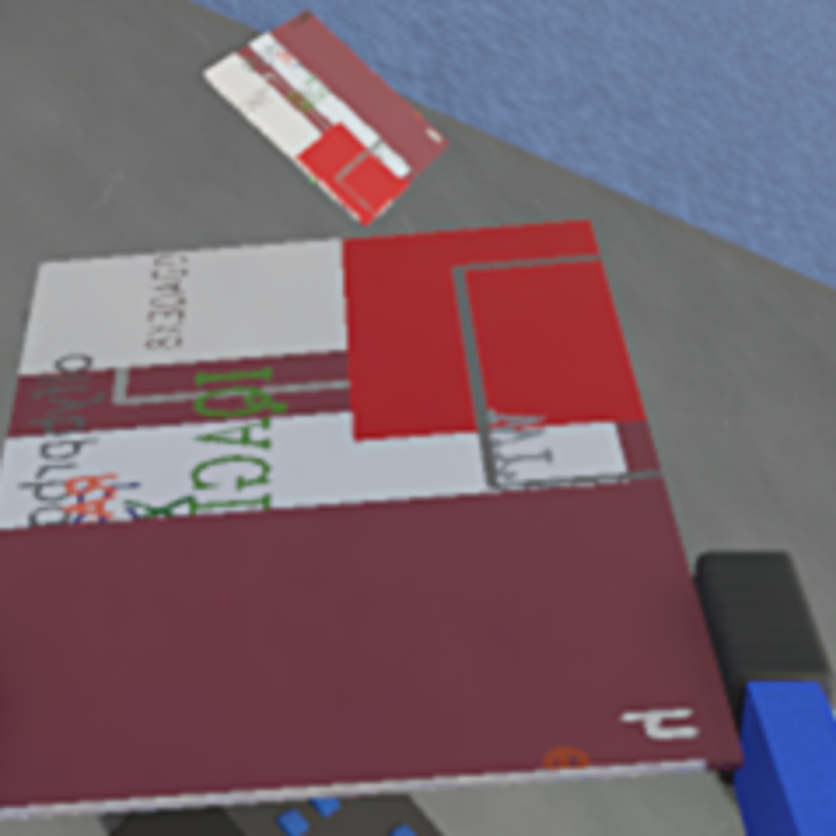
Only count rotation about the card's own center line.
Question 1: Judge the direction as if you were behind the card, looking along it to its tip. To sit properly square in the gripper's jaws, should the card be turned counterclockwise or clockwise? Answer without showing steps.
Clockwise

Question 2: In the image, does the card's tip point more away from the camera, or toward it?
Away

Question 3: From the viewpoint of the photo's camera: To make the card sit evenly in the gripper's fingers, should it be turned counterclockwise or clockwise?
Clockwise
